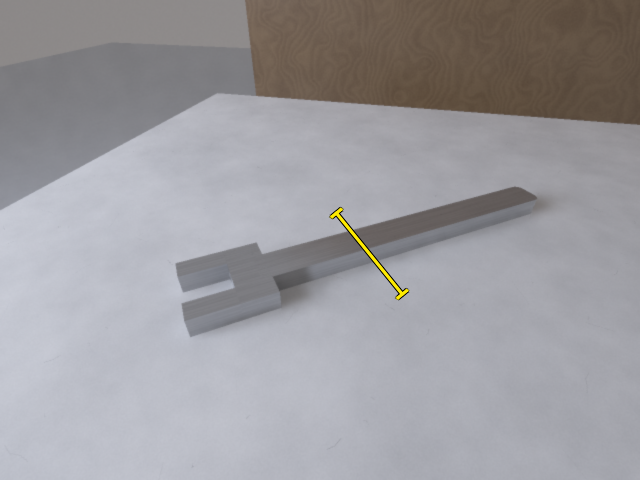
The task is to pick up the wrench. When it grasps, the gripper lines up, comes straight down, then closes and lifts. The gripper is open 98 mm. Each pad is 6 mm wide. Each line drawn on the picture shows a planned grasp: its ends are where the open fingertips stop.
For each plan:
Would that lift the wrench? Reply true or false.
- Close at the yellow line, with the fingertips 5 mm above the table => true
